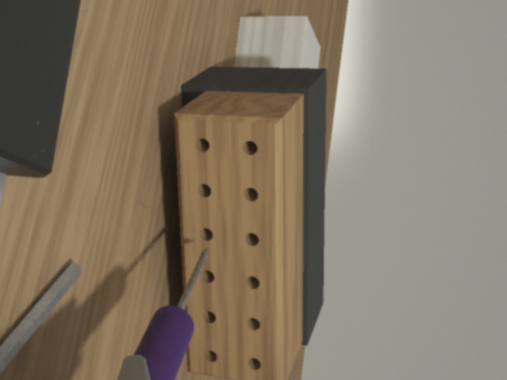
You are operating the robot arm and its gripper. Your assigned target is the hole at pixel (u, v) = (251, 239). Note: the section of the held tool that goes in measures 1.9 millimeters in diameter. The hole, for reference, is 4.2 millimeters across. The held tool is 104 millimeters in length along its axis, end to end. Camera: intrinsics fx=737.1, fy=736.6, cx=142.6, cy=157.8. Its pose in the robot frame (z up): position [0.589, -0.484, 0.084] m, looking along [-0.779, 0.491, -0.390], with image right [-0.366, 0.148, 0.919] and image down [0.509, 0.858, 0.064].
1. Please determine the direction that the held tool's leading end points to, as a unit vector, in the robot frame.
[-0.97, 0.21, -0.12]
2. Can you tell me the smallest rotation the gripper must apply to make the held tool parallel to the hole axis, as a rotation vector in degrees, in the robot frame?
[2, 7, -1]
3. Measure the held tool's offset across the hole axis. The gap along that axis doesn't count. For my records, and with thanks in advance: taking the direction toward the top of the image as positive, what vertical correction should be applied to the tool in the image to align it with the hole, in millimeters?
+2 mm
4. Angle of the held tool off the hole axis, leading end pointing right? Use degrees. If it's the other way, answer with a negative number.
-7.2
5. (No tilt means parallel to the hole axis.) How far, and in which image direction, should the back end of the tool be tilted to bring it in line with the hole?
7.2° to the left
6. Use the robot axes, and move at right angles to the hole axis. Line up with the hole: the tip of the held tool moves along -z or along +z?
+z
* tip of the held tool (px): x=207, y=248
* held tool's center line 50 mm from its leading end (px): x=164, y=344
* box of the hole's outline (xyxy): [244, 232, 258, 246]
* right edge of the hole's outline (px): x=258, y=240
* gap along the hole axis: 6 mm
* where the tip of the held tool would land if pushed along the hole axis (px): x=213, y=239
